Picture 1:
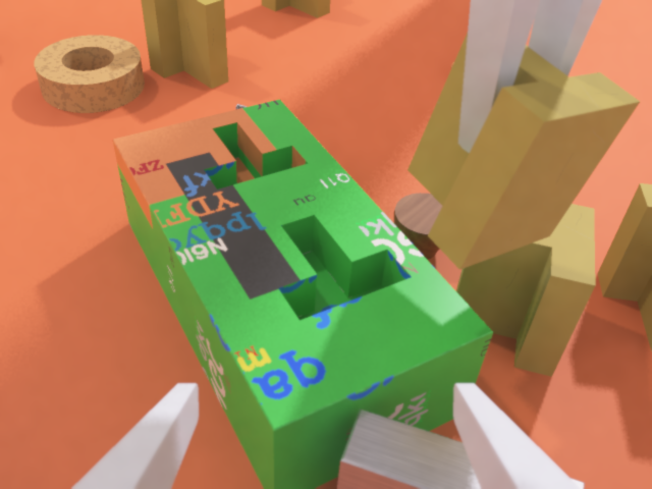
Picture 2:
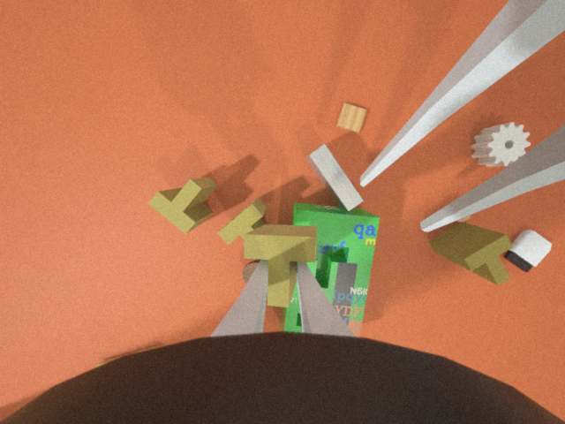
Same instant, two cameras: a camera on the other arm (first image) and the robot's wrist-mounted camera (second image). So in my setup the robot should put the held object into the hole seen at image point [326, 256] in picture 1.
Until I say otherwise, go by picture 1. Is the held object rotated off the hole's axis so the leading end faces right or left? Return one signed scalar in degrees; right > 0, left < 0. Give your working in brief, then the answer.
Leading end at (462, 207)
30 mm back along its center line: (507, 121)
If it were straight, that would be at (484, 118)
The difference has a component of 24.1 px right
At about 3.95 px/mm, that's 24.1 / 3.95 = 6.1 mm
Its back end leans asin(6.1 / 30) = 12° that way, so its leading end points left
Final answer: -12

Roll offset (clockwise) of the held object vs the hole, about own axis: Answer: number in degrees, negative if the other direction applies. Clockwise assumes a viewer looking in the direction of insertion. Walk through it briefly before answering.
Across its leading end, its midline runs from (421, 166) to (507, 252)
Matched to the hole, that would run from (425, 165) to (502, 253)
So it's rolled about 5° counterclockwise
Final answer: -5

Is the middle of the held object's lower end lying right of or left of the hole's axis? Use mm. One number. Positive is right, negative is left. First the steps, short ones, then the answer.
Leading end at (462, 207), hole at (326, 256)
Gap along the axis ≈ 24.7 mm
Pushed straight in, it lands at (447, 267)
Its miss has a component of 121.3 px right
Scale that way ≈ 3.21 px/mm
Offset = 121.3 / 3.21 = 37.8 mm
Final answer: 37.8
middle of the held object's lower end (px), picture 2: (290, 250)
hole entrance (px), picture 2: (323, 267)
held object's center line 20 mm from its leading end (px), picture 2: (286, 258)
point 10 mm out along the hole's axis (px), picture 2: (325, 272)
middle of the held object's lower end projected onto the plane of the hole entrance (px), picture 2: (289, 240)

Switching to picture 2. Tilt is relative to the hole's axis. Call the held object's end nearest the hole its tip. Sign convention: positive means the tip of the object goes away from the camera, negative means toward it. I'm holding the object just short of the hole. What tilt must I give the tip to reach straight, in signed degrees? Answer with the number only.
-9

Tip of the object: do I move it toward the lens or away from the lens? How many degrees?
Toward the lens, 9°

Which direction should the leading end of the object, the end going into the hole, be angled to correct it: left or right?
left
